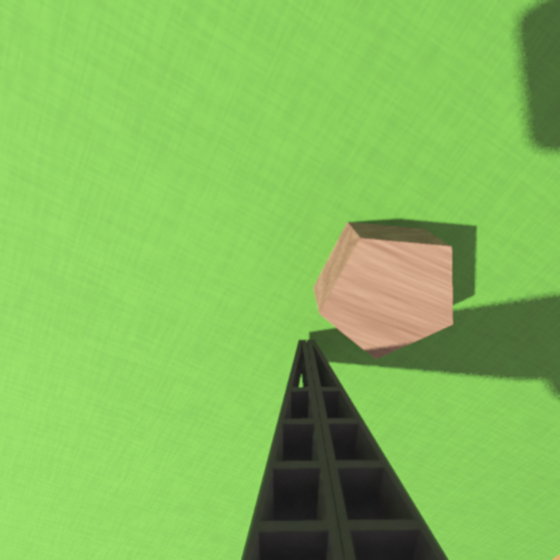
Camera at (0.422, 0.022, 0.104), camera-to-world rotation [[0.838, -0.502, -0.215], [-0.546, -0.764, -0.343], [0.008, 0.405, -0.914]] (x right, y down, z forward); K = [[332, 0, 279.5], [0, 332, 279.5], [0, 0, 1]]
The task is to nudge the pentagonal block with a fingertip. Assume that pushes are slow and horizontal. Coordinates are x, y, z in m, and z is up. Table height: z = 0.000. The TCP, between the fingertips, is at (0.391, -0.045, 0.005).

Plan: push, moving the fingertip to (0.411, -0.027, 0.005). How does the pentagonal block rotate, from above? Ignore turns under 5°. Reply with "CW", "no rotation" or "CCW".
CW

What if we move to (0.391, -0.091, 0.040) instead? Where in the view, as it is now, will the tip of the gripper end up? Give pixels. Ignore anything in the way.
(391, 524)
